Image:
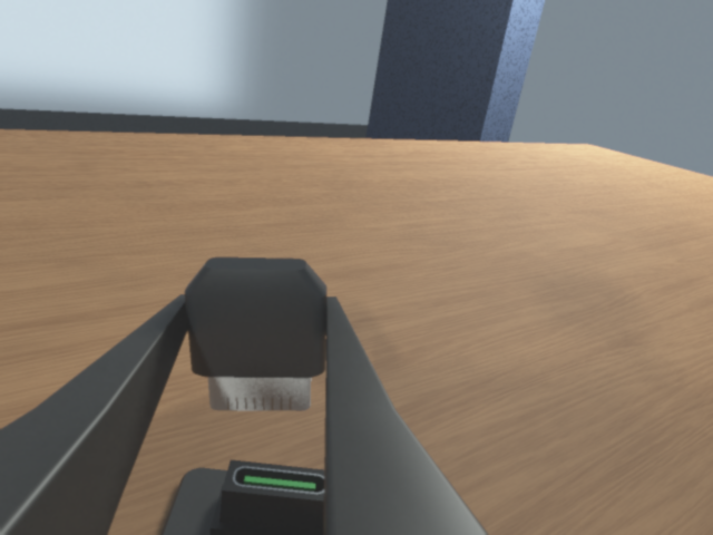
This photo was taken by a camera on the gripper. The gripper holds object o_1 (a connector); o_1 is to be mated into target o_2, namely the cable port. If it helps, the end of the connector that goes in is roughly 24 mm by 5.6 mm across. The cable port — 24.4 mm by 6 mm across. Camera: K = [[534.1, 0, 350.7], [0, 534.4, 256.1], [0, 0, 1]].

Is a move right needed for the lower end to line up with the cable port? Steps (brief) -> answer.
Lower end at (260, 403), cable port at (280, 480)
Gap along the axis ≈ 28.8 mm
Pushed straight in, it lands at (251, 493)
Its miss has a component of 27.0 px left
Scale that way ≈ 3.78 px/mm
Offset = 27.0 / 3.78 = 7.1 mm
=> Yes

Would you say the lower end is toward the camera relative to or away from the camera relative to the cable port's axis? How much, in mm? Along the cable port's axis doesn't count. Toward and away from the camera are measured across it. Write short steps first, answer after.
Lower end at (260, 403), cable port at (280, 480)
Gap along the axis ≈ 28.8 mm
Pushed straight in, it lands at (251, 493)
Its miss has a component of 15.4 px toward the camera
Scale that way ≈ 2.96 px/mm
Offset = 15.4 / 2.96 = 5.2 mm
=> Toward, 5.2 mm

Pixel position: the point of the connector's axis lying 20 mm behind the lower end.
(258, 331)

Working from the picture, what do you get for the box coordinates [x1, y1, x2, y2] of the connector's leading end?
[210, 396, 310, 411]

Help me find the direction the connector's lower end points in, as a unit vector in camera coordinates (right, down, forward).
[-0.04, 0.92, 0.38]

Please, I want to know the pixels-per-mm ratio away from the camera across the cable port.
2.9

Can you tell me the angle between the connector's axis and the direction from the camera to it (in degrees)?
53°

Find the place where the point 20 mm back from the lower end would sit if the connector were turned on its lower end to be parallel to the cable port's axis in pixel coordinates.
(268, 332)

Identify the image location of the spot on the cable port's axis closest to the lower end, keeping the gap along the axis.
(291, 393)
